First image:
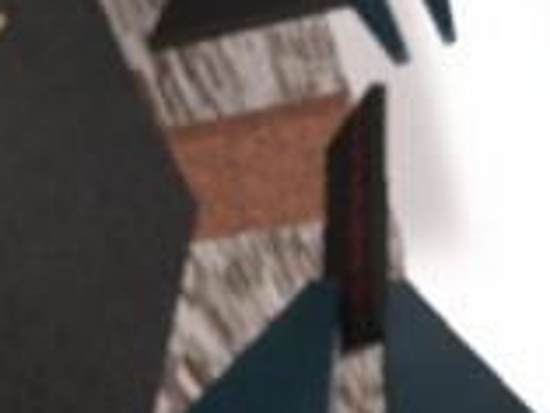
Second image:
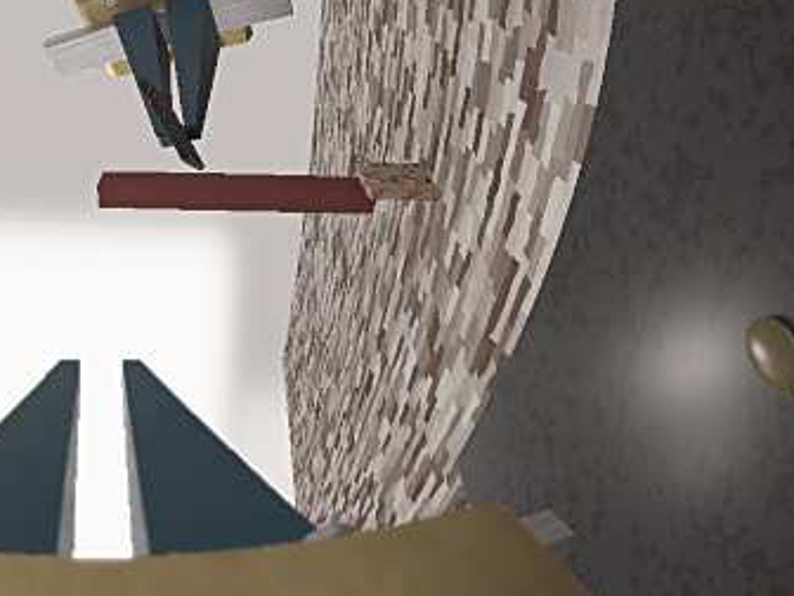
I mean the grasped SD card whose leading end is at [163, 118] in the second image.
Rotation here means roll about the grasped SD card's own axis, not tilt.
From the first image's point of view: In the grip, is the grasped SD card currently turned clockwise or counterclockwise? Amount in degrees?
16° clockwise
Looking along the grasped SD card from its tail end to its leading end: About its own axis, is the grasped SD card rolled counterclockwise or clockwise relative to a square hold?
clockwise
